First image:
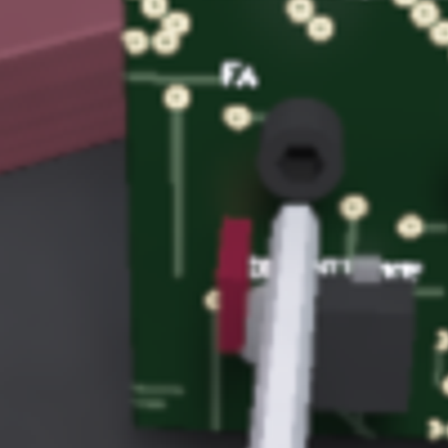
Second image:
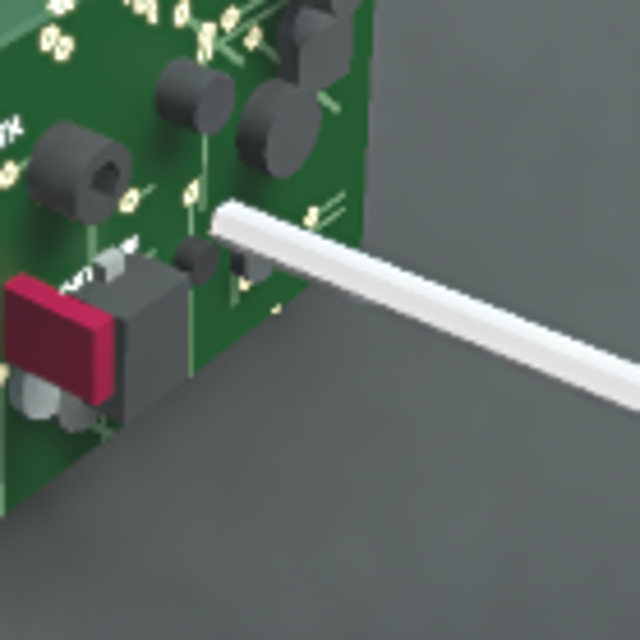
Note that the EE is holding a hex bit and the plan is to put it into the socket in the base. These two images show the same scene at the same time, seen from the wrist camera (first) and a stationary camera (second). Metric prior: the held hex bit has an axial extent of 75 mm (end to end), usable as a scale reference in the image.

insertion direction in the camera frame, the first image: [0.06, -0.58, 0.82]
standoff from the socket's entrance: 10.9 mm
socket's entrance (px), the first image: (300, 164)
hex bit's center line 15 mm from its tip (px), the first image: (286, 336)
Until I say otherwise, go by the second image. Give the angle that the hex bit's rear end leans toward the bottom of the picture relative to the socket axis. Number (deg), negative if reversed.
-1
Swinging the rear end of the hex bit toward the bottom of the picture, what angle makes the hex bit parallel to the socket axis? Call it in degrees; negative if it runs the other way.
1
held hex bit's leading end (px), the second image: (221, 221)
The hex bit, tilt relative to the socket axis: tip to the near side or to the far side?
far side
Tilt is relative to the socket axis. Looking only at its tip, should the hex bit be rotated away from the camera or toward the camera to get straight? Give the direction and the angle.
Toward the camera, 2°
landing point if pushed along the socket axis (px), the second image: (102, 168)
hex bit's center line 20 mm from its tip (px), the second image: (458, 319)
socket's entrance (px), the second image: (103, 184)
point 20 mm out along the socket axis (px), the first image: (294, 312)
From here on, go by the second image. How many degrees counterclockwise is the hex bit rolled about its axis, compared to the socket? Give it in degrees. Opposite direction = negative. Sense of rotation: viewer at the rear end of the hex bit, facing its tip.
0
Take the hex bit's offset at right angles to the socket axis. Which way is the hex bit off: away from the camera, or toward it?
toward
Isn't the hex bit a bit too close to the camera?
Yes
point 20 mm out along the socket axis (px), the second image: (327, 284)
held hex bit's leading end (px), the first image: (296, 222)
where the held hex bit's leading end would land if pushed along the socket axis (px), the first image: (299, 147)
